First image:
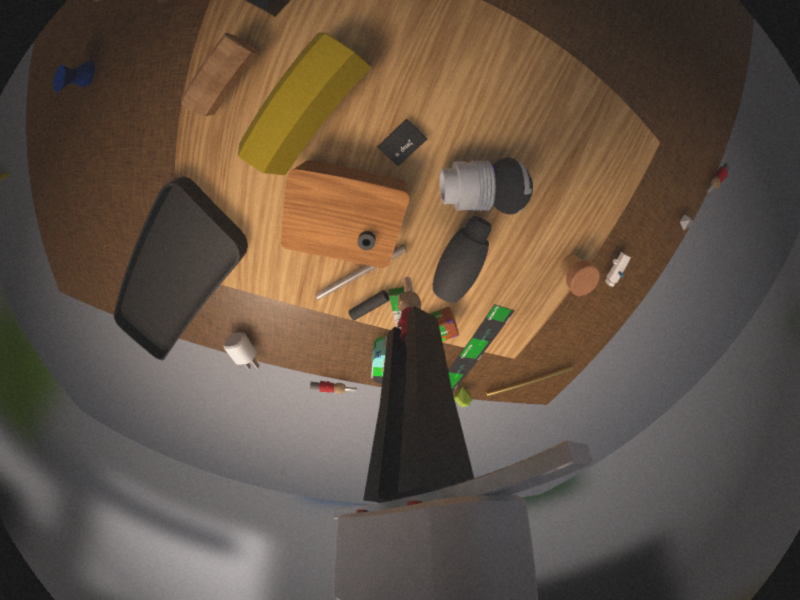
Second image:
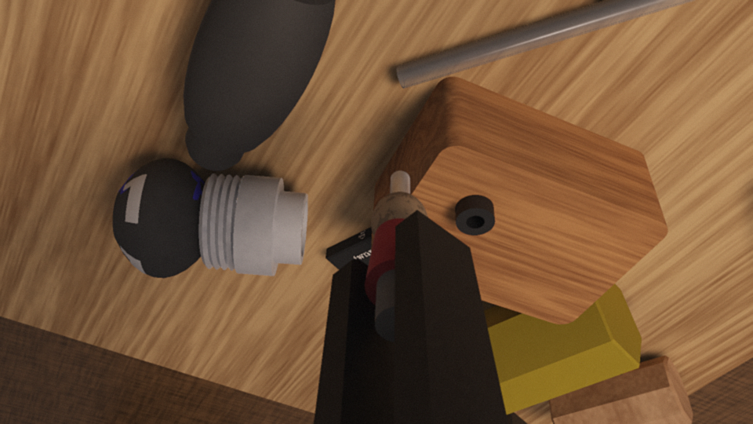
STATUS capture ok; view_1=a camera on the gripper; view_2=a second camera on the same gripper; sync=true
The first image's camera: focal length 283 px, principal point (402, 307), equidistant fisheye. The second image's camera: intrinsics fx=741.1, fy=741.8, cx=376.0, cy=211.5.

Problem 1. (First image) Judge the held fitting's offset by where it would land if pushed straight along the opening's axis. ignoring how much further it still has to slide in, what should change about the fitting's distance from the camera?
make it closer
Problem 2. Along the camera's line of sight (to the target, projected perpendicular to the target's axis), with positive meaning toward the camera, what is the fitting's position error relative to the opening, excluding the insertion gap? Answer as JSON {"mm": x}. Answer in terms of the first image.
{"mm": -21.0}
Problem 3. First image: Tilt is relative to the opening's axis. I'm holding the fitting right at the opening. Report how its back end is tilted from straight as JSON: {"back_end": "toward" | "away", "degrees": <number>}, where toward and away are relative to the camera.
{"back_end": "away", "degrees": 12}
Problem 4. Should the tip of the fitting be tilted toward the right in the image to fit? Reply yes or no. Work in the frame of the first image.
yes
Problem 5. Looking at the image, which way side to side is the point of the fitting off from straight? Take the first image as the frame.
Left
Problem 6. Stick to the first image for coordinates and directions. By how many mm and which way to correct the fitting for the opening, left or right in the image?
26.5 mm left
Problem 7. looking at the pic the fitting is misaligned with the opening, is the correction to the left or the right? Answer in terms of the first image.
to the left
